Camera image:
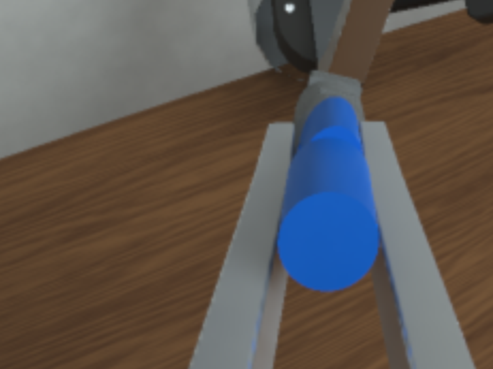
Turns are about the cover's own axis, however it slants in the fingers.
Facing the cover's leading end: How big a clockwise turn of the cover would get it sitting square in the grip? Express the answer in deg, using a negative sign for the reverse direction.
14.0
